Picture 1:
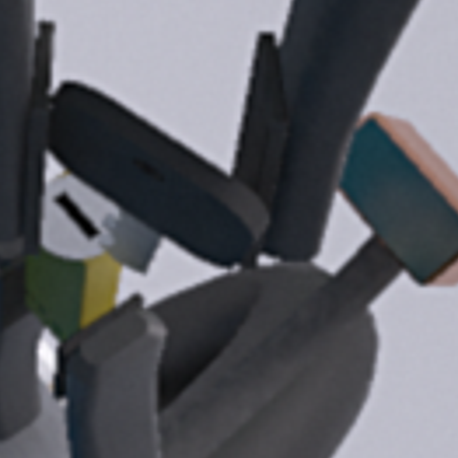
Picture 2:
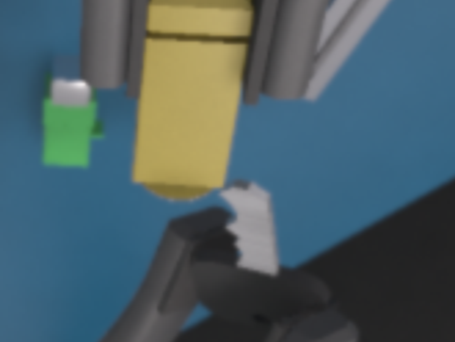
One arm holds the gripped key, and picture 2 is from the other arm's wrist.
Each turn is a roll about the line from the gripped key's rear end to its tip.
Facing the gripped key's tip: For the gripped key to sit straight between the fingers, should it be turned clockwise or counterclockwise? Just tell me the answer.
clockwise
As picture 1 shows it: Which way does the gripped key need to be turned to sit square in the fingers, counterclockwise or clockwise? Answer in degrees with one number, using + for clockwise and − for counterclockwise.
-31
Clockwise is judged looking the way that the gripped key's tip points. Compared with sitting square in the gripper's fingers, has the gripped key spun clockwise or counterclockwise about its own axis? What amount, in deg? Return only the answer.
clockwise, 31°
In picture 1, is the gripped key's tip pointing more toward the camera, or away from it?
away
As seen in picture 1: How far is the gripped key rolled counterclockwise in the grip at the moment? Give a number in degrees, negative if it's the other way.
-31
